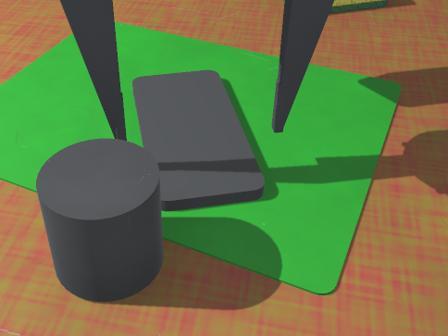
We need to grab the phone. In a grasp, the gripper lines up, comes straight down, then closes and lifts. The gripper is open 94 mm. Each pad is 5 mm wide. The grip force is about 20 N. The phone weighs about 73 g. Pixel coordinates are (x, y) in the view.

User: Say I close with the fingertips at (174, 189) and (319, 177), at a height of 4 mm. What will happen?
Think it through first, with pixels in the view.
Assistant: Way in: a finger hits the phone at (165, 188).
Answer: A finger hits the phone on the way in.
